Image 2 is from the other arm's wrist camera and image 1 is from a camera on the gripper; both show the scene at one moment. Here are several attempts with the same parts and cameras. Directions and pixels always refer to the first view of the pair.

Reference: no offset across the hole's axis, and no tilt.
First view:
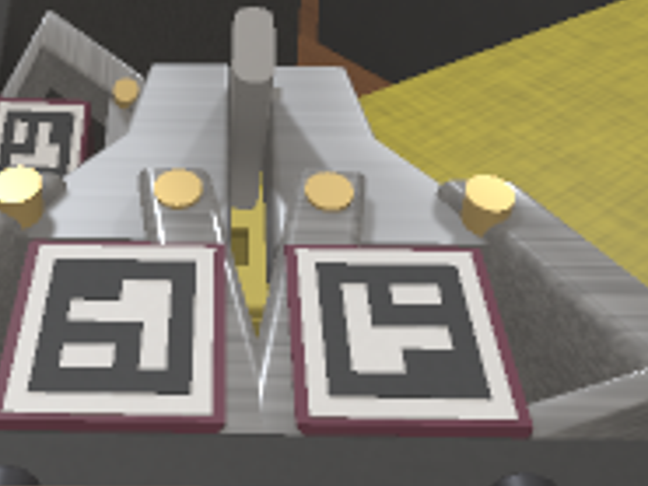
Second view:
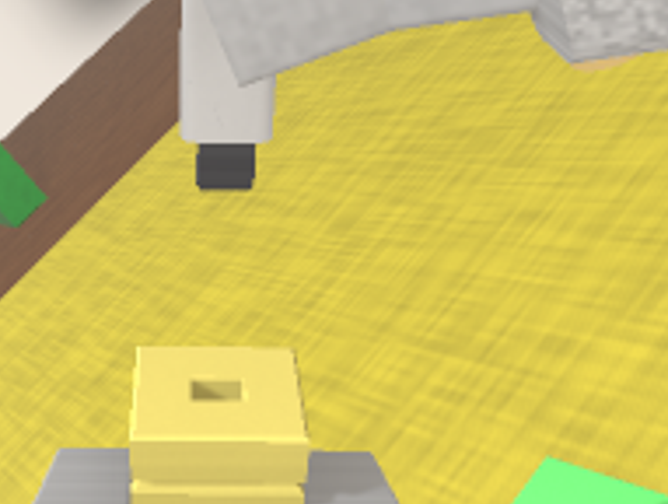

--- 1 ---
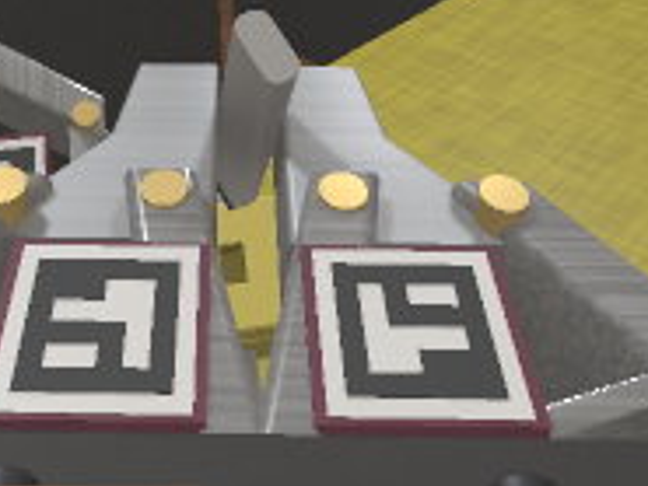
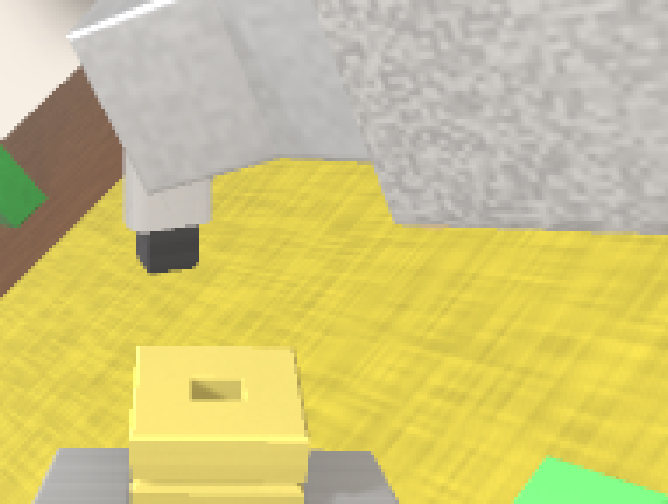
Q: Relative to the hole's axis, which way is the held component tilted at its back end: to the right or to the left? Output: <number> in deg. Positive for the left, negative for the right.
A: -3.1
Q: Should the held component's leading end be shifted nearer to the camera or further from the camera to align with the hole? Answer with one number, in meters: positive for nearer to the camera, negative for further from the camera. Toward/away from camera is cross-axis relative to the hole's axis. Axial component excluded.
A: +0.0052
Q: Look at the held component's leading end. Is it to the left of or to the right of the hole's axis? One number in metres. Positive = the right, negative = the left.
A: -0.0017
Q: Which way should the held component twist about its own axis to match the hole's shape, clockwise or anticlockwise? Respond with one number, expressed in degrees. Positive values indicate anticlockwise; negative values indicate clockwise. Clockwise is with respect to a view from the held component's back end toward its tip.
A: -21.6
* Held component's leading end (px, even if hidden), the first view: (229, 189)
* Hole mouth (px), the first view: (233, 263)
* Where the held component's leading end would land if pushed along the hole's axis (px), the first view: (226, 226)

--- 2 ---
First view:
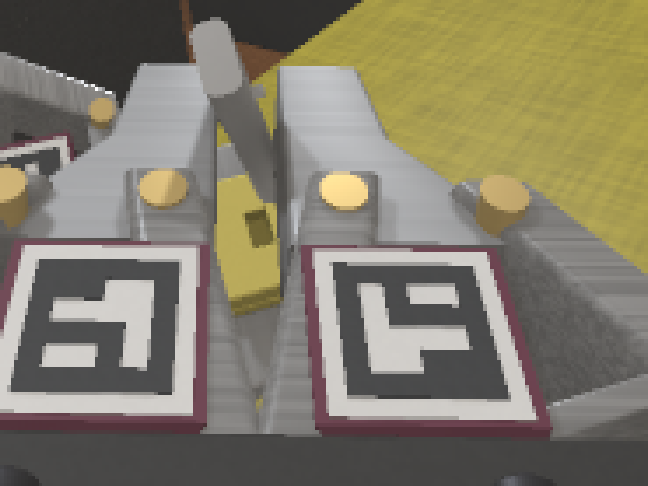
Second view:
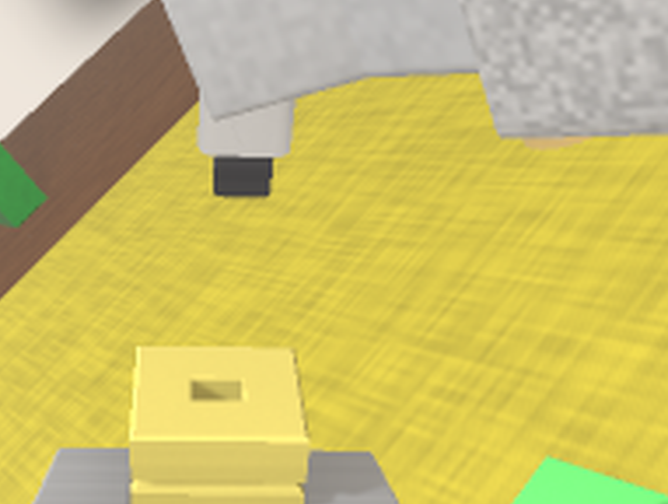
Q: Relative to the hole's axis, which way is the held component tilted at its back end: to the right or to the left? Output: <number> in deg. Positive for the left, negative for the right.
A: +10.3
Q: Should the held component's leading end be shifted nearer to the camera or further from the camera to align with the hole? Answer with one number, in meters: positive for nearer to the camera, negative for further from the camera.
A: -0.0014
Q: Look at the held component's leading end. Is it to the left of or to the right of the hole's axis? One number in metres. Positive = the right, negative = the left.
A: +0.0007
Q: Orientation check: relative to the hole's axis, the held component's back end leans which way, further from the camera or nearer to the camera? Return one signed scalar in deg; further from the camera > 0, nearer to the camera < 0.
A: -5.1
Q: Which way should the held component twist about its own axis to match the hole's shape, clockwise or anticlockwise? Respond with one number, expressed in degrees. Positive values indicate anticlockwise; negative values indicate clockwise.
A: +1.5
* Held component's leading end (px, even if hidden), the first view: (271, 182)
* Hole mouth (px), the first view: (260, 228)
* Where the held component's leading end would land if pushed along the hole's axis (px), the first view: (263, 237)

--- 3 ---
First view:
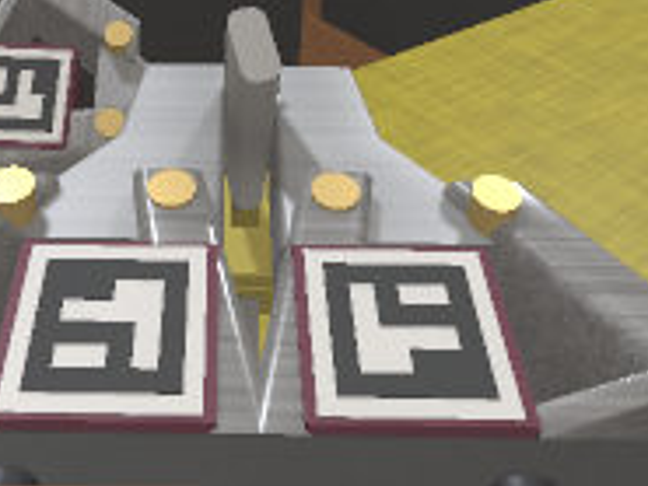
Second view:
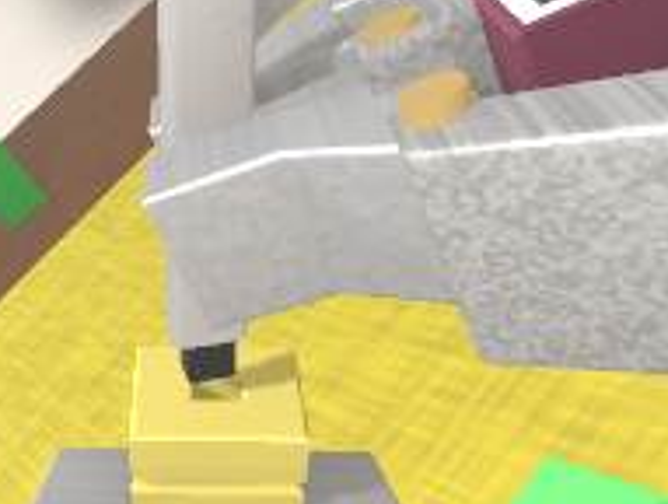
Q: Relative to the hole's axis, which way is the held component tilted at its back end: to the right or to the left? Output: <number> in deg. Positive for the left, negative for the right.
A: -0.1
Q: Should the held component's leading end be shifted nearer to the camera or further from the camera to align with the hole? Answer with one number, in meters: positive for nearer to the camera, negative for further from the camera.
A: +0.0011
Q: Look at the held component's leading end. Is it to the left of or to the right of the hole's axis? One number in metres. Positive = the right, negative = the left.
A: -0.0006
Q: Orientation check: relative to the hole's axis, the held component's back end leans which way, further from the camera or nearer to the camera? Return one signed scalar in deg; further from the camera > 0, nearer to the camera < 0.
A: +1.3
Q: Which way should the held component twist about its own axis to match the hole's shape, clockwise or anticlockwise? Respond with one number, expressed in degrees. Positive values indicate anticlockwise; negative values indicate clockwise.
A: -14.9
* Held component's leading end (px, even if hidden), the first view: (241, 191)
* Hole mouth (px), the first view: (244, 205)
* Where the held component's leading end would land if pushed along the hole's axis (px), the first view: (241, 197)

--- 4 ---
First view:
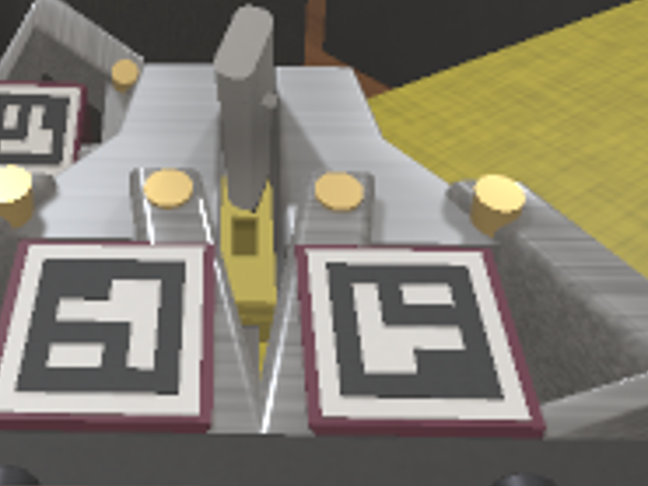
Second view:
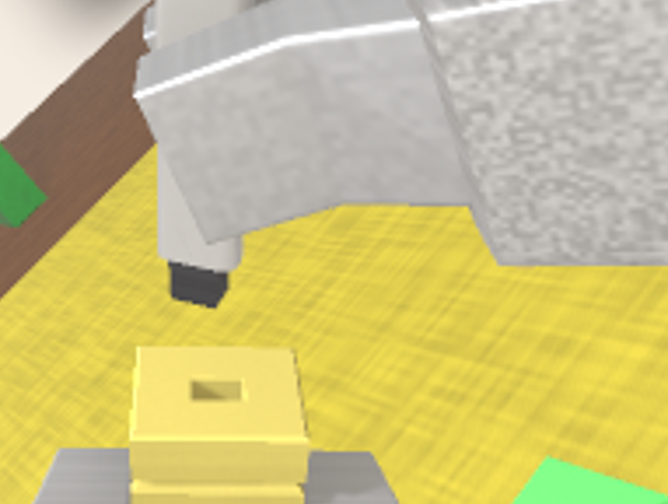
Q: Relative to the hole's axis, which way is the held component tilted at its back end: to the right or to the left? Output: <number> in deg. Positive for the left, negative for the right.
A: +2.7
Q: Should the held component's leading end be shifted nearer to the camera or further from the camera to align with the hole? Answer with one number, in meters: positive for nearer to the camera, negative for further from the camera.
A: +0.0023
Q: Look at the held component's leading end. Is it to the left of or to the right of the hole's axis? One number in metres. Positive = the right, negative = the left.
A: +0.0003
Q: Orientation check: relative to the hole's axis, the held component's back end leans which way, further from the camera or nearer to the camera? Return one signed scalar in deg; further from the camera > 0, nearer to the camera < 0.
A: -0.3
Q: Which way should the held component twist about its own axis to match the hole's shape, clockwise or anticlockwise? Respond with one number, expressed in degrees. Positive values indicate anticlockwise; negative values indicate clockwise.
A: +21.4
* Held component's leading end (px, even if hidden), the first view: (251, 192)
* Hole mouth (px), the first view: (245, 236)
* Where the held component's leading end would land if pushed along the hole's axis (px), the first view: (248, 221)

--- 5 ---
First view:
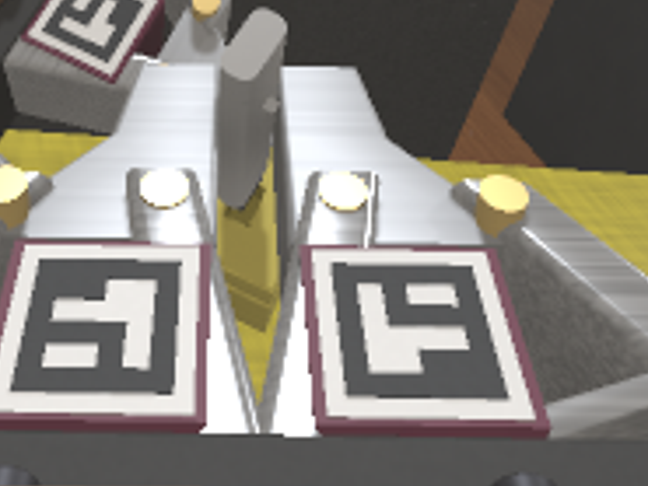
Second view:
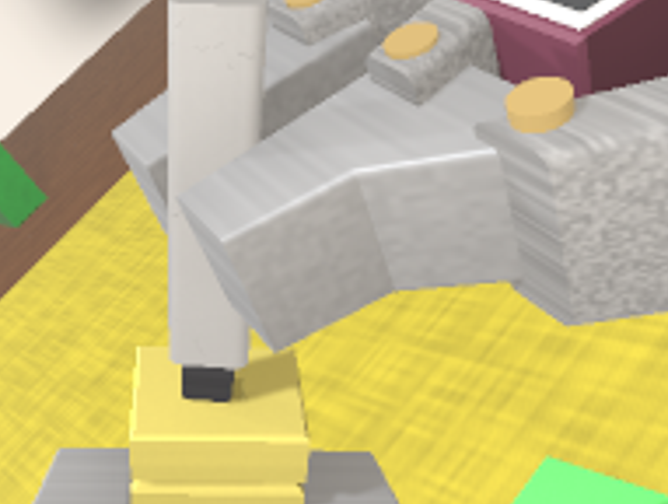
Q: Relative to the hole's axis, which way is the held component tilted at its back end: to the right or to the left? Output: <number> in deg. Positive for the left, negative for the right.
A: 0.0
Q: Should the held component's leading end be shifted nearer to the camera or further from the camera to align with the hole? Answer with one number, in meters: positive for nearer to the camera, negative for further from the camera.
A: +0.0013
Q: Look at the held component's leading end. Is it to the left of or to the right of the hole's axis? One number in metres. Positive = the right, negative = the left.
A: -0.0005
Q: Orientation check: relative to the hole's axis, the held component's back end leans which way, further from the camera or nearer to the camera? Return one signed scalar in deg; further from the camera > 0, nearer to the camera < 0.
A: 0.0
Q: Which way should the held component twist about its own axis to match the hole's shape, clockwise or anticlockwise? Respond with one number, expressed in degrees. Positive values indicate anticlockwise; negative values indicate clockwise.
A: +7.0
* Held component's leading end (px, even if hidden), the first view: (241, 191)
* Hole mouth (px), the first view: (244, 201)
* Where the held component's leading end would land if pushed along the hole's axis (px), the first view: (241, 191)
